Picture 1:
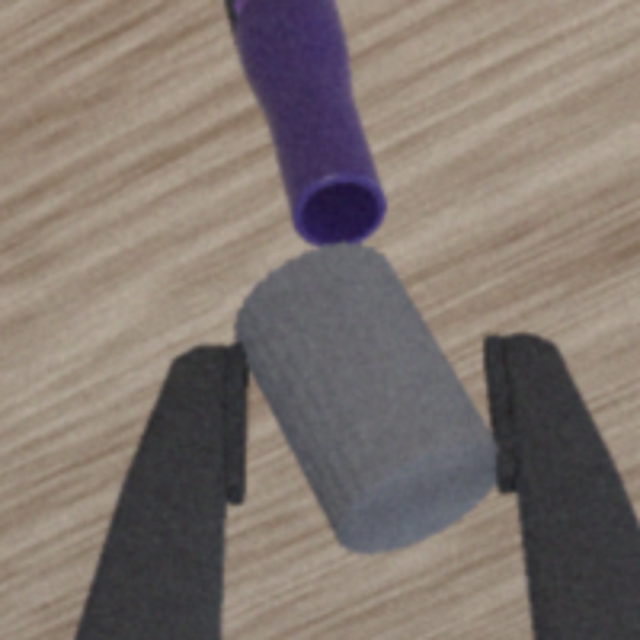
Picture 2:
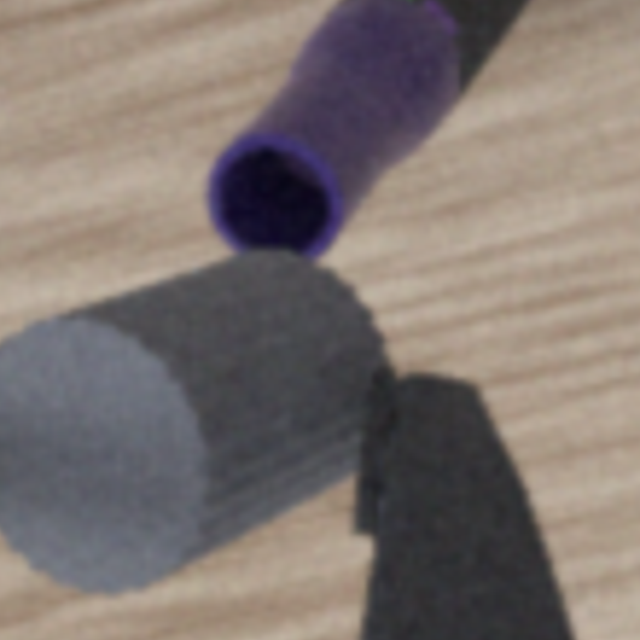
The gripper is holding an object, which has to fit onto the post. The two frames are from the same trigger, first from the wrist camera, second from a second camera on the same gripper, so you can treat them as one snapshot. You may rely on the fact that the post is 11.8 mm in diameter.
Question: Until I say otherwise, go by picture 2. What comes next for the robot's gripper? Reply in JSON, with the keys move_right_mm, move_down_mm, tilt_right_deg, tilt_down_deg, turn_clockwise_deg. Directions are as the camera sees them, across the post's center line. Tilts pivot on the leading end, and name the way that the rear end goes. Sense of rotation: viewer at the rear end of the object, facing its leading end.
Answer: {"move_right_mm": -6.1, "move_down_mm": -6.0, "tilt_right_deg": 13, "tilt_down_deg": 10, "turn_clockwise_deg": 0}
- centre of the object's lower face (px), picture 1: [314, 304]
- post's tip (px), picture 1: [340, 213]
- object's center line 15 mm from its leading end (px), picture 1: [372, 411]
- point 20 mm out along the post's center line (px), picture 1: [373, 330]
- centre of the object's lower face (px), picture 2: [281, 373]
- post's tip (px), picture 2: [273, 203]
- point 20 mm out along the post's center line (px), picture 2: [199, 292]
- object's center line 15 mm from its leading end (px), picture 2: [177, 418]
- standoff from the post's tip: 20 mm
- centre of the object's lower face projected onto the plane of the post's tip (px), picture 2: [348, 276]
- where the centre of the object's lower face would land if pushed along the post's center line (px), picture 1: [283, 185]
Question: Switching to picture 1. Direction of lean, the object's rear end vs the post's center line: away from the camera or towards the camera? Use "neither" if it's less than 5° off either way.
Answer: away
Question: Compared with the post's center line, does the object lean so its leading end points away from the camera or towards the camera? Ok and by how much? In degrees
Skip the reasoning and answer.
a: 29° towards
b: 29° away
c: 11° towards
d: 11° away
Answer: c
